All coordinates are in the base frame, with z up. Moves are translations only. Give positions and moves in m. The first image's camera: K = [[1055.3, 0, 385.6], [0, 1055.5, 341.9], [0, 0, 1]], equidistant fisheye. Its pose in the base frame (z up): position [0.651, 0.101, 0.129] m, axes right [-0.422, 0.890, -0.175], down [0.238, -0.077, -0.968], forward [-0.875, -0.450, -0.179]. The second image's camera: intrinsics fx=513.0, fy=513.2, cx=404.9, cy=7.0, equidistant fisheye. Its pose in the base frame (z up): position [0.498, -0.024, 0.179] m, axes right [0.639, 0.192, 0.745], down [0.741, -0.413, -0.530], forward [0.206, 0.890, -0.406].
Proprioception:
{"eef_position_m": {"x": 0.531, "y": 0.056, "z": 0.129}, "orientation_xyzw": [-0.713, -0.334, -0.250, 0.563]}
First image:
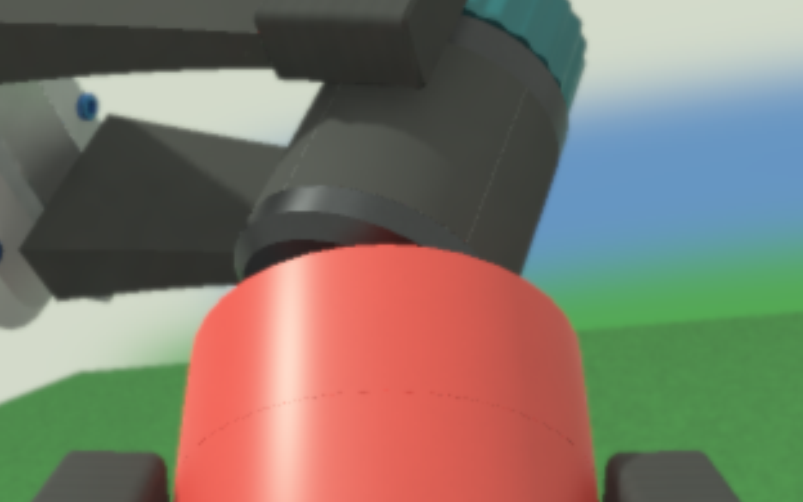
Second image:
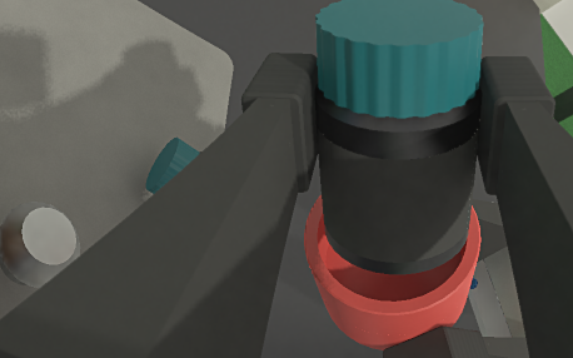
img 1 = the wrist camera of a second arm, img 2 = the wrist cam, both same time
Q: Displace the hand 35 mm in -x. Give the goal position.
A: {"x": 0.496, "y": 0.056, "z": 0.129}
